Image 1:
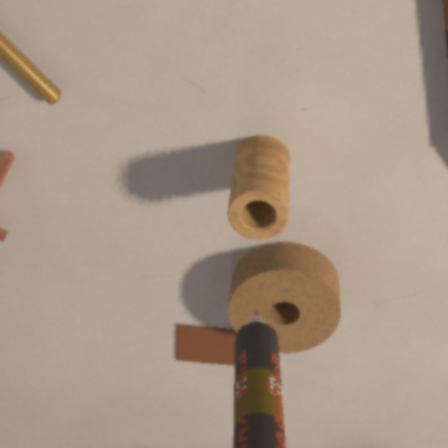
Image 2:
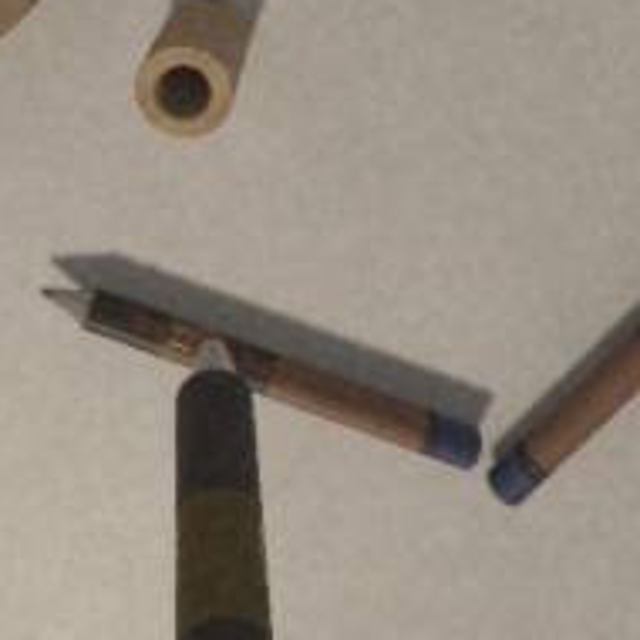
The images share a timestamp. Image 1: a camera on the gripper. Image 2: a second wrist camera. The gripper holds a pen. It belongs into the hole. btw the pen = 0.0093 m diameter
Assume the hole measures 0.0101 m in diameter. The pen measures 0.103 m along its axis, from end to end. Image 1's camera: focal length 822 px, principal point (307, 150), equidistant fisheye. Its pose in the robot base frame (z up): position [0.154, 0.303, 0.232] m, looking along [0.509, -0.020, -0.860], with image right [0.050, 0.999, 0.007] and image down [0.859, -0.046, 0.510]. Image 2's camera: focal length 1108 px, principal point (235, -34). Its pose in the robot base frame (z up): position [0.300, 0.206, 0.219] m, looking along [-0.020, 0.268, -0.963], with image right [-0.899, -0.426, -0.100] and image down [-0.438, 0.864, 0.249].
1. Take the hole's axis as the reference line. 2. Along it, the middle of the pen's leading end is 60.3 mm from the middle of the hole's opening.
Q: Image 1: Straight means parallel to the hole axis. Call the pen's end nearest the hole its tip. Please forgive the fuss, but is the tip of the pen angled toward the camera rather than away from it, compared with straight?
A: No
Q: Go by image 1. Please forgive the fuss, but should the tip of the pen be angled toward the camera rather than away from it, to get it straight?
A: Yes
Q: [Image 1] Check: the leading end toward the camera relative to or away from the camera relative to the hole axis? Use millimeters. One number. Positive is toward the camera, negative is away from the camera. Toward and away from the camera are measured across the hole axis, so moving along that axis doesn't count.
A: 15.7
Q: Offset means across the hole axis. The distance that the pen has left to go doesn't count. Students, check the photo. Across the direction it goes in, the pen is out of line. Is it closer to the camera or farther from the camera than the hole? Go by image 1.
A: Closer
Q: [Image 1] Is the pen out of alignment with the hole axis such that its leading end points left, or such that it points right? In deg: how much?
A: left, 2°
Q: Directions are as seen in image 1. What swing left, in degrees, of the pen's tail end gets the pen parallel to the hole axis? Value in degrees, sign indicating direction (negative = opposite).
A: 2
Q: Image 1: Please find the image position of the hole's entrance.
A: (258, 215)
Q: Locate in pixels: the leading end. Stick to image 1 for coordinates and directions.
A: (256, 313)
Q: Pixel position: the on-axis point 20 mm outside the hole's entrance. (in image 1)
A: (255, 257)
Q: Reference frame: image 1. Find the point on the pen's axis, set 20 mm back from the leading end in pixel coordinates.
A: (257, 362)
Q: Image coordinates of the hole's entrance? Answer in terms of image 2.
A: (183, 92)
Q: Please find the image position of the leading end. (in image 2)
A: (211, 332)
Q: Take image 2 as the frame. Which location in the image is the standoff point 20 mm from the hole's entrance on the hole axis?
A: (165, 136)
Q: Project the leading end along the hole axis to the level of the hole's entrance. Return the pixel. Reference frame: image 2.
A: (252, 144)
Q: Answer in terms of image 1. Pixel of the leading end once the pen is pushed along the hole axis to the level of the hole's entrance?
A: (265, 171)
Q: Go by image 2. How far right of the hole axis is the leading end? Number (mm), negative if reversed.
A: 14.6
